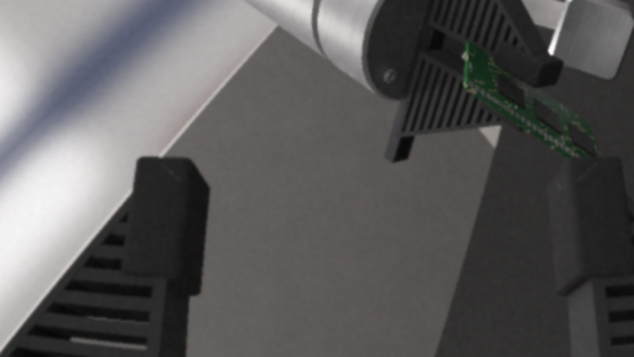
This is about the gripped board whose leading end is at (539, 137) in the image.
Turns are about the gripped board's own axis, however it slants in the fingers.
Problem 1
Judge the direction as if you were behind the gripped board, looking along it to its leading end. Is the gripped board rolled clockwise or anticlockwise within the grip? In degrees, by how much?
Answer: Anticlockwise, 19 degrees
